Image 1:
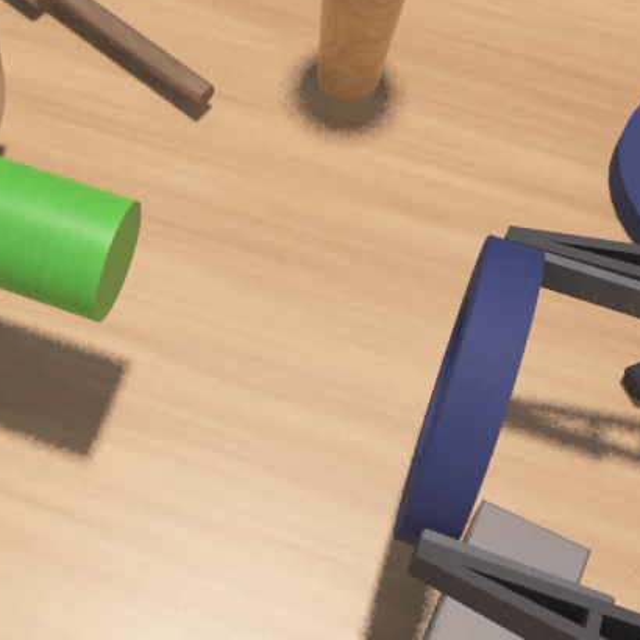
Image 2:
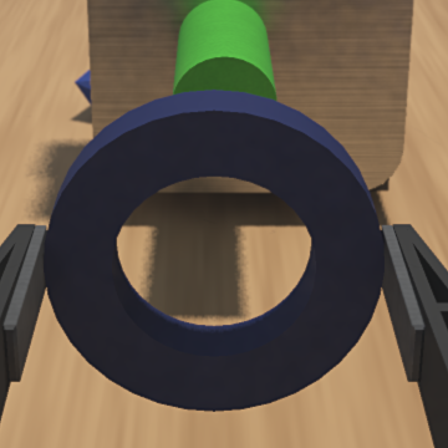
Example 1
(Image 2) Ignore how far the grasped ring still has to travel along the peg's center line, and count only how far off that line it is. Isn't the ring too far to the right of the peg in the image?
No
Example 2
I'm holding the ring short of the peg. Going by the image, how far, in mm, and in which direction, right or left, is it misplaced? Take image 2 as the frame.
2.3 mm, left
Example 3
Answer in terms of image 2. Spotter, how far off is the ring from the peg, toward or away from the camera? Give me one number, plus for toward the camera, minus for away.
-1.1 mm
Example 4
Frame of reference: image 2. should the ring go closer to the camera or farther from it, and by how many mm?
closer to the camera, 1.1 mm
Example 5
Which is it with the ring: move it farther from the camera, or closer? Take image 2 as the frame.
Move it closer to the camera, 1.1 mm.
